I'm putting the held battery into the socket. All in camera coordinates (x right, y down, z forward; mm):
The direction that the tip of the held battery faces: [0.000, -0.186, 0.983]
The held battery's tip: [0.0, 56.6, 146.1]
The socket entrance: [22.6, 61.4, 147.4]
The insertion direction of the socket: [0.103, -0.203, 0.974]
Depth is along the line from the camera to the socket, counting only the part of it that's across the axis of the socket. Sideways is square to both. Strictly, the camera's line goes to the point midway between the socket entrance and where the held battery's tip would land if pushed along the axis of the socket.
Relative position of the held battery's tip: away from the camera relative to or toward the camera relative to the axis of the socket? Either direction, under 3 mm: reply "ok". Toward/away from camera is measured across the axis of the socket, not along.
toward
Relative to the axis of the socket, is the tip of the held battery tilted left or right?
left
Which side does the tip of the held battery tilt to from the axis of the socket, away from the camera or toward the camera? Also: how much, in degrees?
away, 1 degree
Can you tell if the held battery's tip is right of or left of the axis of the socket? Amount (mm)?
left, 23 mm
